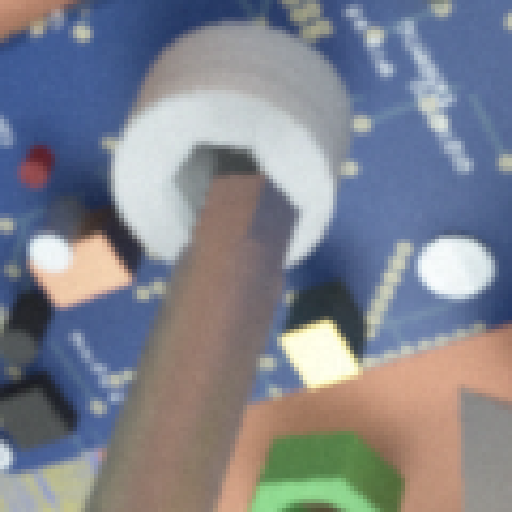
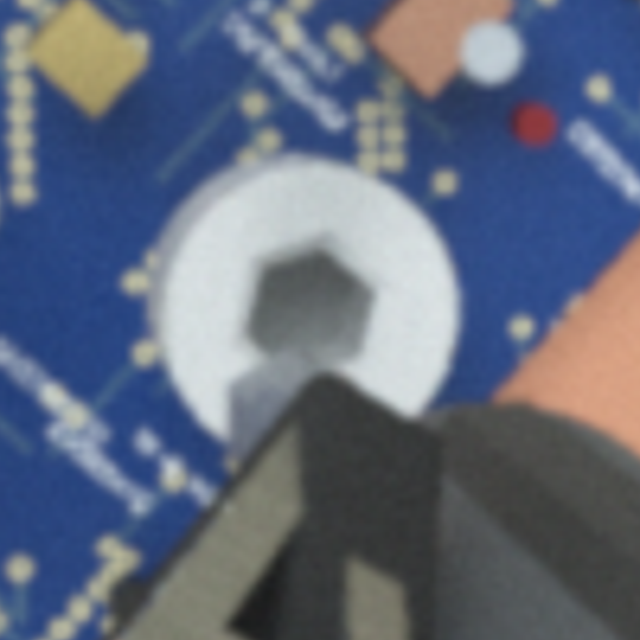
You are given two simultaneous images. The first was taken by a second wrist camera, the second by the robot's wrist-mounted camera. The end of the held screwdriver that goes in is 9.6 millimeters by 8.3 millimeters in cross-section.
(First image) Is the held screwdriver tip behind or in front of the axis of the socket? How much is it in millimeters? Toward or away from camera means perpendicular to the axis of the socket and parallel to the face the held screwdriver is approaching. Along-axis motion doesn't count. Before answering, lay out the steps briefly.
Tip at (250, 210), socket at (219, 190)
Gap along the axis ≈ 8.8 mm
Pushed straight in, it lands at (268, 156)
Its miss has a component of 47.5 px toward the viewer
Scale that way ≈ 8.87 px/mm
Offset = 47.5 / 8.87 = 5.4 mm
So: 5.4 mm in front

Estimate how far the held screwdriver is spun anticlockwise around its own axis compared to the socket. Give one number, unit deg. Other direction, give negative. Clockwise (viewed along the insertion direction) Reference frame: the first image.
12

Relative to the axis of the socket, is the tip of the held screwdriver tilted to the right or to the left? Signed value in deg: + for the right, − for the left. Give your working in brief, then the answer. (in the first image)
Tip at (250, 210)
30 mm back along its center line: (177, 428)
If it were straight, that would be at (177, 428)
The difference has a component of 0.0 px to the right
At about 12.7 px/mm, that's 0.0 / 12.7 = 0.0 mm
Its tail end leans asin(0.0 / 30) = 0° that way
So: 0
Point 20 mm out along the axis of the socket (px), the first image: (173, 319)
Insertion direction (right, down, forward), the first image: [0.28, -0.68, 0.68]
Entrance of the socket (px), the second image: (313, 316)
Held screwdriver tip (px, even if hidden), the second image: (287, 414)
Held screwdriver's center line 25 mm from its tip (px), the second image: (345, 482)
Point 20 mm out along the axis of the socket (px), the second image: (358, 356)
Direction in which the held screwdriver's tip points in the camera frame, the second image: [-0.26, 0.00, 0.97]
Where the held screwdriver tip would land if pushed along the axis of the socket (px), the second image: (270, 394)
